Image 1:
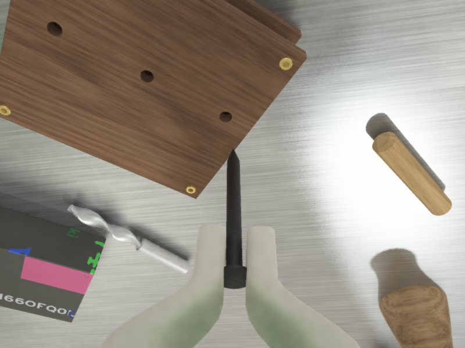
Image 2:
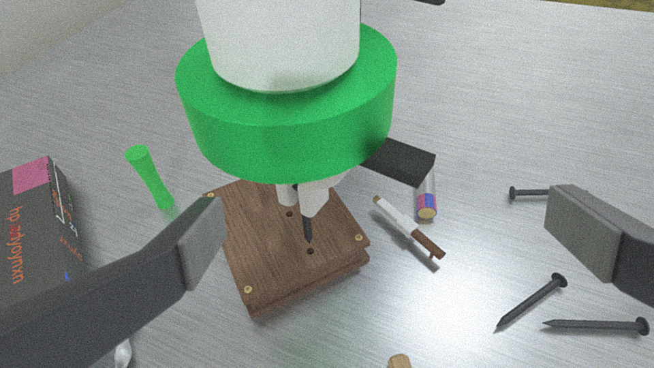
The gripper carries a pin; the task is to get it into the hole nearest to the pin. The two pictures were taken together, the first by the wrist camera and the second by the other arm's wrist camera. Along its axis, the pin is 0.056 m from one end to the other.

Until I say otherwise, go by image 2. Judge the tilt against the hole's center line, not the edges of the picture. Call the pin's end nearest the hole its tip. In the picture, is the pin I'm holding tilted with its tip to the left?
Yes

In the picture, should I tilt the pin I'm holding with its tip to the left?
No

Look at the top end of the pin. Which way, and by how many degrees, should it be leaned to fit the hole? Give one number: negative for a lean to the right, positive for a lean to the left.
+2°

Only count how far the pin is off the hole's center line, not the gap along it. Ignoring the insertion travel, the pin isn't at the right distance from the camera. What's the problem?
It's too close to the camera.

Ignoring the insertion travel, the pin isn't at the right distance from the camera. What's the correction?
Move it farther from the camera.
